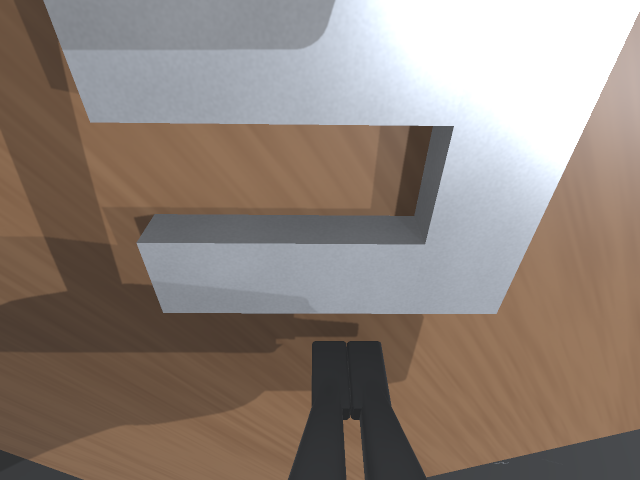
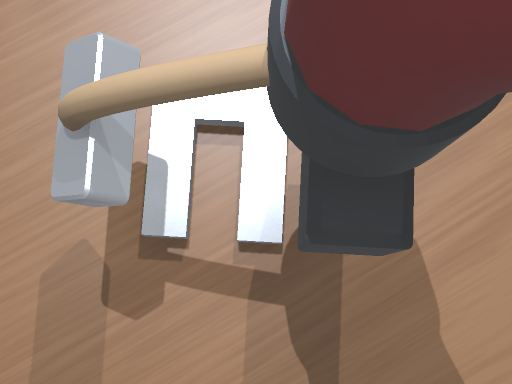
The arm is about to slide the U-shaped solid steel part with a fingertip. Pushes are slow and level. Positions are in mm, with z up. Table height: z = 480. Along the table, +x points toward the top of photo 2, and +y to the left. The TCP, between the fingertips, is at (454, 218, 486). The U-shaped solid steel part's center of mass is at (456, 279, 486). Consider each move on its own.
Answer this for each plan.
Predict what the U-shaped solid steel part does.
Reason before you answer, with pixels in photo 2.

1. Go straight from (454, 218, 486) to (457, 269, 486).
Center of mass: (218, 151)
Path: (326, 155) to (236, 150)
Looking along the push, its line passes 1 mm right of the center of mass.
That leaves almost no lever to turn it.
Answer: It slides along with almost no turn.

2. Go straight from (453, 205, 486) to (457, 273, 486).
Center of mass: (218, 151)
Path: (349, 157) to (228, 150)
Looking along the push, its line passes 1 mm right of the center of mass.
That leaves almost no lever to turn it.
Answer: It slides along with almost no turn.
